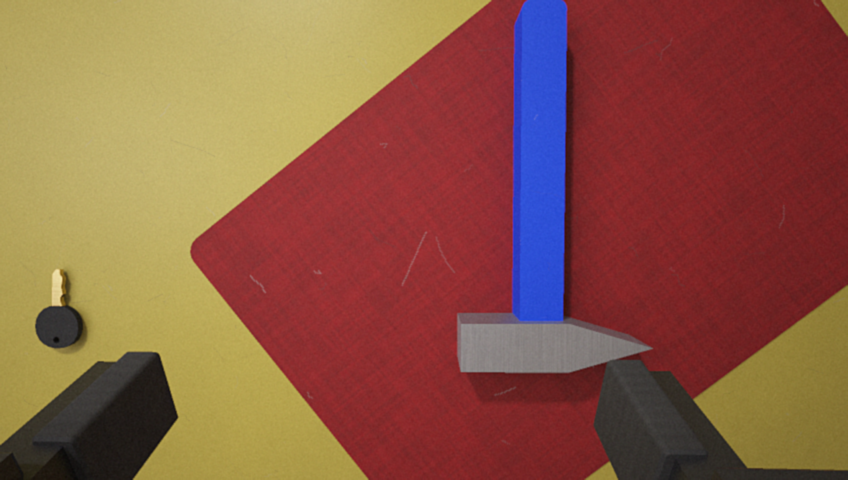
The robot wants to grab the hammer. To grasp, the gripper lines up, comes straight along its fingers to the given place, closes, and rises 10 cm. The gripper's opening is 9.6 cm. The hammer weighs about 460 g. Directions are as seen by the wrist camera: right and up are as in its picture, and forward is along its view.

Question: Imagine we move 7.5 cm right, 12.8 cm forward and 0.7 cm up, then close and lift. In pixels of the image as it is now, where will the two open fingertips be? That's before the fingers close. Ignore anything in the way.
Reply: [456, 288] and [634, 290]

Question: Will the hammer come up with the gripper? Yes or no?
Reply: Yes

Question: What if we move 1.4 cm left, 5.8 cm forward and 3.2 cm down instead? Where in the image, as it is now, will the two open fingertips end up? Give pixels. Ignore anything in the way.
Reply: [231, 416] and [492, 421]

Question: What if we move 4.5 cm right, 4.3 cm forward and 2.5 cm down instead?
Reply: [386, 413] and [678, 419]

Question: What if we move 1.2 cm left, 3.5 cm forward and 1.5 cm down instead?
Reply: [203, 395] and [512, 400]

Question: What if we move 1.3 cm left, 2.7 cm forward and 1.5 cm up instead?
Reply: [185, 300] and [513, 305]

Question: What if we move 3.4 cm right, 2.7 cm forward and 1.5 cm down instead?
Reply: [344, 403] and [675, 409]

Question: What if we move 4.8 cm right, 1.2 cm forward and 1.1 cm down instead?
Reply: [389, 411] and [770, 418]

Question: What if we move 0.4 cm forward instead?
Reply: [180, 380] and [592, 387]
